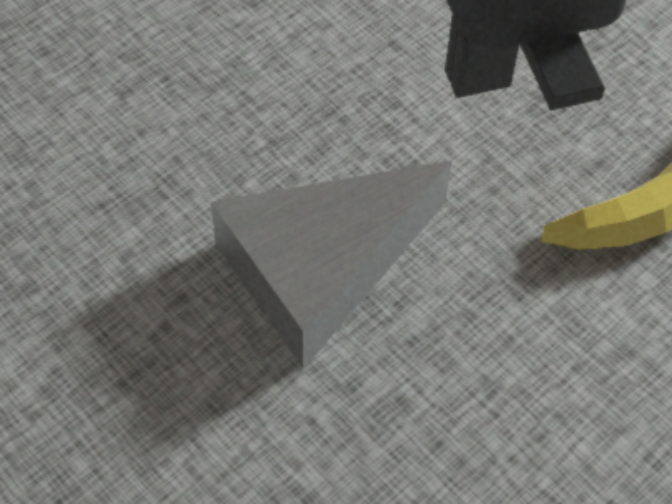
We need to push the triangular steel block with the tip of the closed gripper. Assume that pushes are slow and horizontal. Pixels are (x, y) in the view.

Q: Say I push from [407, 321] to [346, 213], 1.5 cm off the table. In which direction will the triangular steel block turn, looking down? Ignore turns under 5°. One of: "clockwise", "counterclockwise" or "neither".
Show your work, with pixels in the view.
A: In the view, it goes mostly up.
The center of mass is at [322, 249].
The push's line passes right of the center of mass.
Pushing up, right of the center of mass, turns it counterclockwise.
Answer: counterclockwise
